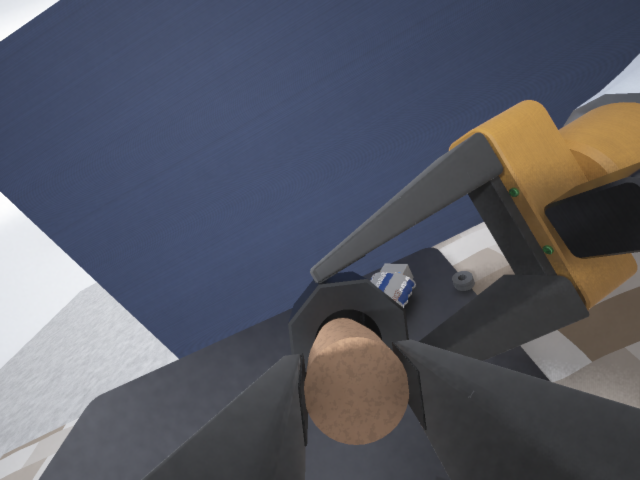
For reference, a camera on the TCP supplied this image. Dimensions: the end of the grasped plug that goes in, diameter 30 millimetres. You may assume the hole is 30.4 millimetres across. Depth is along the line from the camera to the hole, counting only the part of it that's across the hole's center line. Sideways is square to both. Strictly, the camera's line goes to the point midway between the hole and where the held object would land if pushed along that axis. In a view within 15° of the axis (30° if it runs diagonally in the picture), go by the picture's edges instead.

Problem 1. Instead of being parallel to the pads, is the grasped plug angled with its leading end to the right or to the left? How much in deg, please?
0 degrees
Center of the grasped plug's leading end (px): (342, 345)
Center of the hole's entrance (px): (348, 343)
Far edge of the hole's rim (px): (360, 375)
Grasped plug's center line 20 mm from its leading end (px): (347, 361)
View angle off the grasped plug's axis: 18 degrees
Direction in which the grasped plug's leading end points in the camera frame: [-0.02, 0.04, 1.00]
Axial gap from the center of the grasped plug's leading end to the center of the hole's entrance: 0.3 mm
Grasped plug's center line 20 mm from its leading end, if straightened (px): (348, 362)
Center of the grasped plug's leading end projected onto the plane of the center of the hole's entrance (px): (342, 345)
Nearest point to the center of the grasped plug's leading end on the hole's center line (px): (348, 343)
